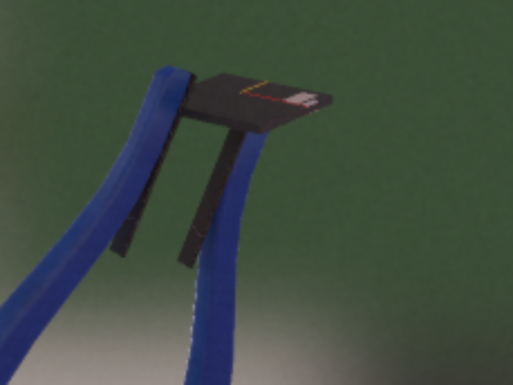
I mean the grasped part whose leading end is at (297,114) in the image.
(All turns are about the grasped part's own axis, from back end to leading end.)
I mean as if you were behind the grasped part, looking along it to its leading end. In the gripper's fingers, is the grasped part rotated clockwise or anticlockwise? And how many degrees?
clockwise, 26°
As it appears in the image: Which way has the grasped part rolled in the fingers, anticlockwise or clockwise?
anticlockwise
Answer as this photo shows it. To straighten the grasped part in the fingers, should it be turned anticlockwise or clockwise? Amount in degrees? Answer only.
clockwise, 26°
